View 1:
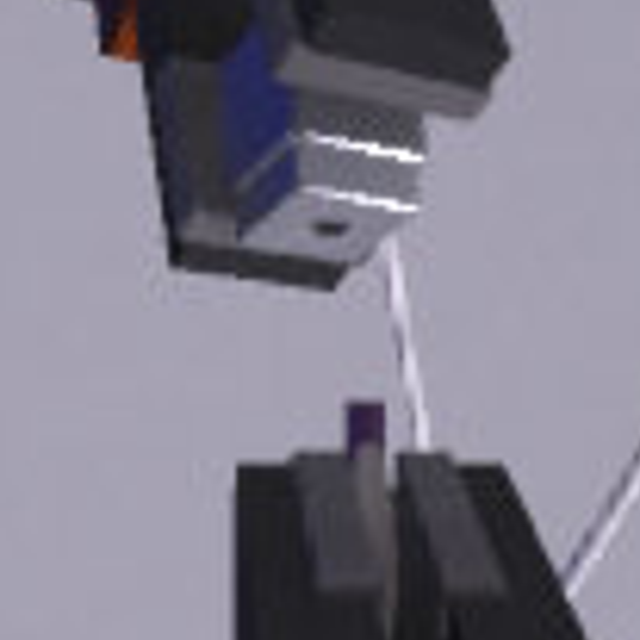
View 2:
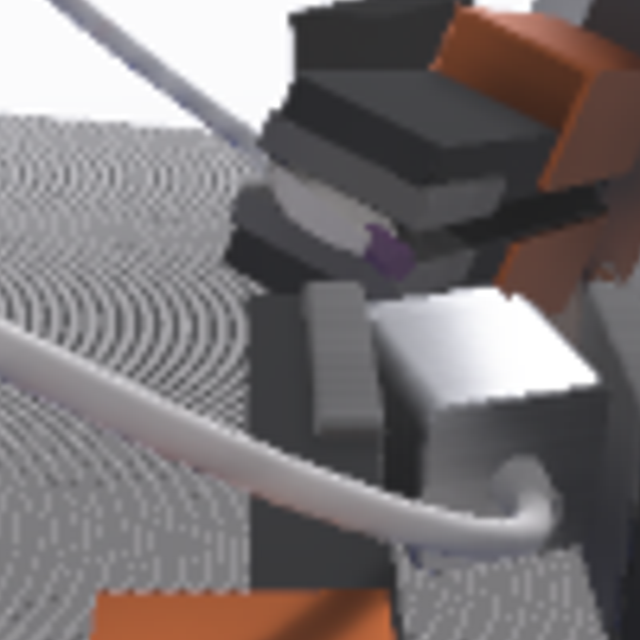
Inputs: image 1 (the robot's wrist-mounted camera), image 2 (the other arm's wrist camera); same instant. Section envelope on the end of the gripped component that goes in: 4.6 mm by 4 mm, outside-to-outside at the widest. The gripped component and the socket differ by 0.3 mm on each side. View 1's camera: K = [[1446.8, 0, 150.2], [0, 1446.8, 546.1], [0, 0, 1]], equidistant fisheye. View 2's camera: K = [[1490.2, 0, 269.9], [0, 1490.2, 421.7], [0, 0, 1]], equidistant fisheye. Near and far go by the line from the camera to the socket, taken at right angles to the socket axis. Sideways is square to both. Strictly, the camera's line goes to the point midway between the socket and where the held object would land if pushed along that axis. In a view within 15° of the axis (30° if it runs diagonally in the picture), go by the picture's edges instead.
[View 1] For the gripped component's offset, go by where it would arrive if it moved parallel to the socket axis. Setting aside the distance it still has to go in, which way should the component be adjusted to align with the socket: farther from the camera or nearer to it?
Farther

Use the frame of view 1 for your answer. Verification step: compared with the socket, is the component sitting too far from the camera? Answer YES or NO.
NO

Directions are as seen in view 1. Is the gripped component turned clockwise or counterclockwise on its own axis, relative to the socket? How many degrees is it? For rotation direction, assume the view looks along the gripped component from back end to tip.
Hard to tell from this view: somewhere between 3° counterclockwise and 45° counterclockwise. A closer look or another angle would help.

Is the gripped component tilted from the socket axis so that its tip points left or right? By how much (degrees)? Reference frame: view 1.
2° right

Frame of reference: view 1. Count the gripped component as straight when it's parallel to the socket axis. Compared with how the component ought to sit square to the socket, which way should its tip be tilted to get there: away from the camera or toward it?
Away from the camera

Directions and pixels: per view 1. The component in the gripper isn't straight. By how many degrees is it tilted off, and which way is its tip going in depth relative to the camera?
11°, tip toward the camera

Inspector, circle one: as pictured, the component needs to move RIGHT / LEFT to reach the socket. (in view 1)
Left

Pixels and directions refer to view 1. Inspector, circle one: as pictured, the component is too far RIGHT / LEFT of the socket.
Right
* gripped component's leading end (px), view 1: (364, 401)
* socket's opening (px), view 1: (327, 228)
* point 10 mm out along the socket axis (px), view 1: (331, 309)
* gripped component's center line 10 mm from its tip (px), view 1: (365, 495)
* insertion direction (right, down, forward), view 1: [-0.01, -0.98, 0.19]
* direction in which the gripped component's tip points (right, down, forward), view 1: [0.00, -1.00, 0.00]
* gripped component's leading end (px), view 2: (400, 265)
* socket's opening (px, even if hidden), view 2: (422, 361)
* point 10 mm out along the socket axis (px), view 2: (388, 319)
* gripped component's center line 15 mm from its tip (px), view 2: (339, 214)
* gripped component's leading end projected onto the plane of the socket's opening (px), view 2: (477, 354)
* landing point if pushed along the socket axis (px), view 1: (353, 206)

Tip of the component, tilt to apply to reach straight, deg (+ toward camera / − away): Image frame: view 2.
9°

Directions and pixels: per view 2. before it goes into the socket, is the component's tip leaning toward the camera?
no
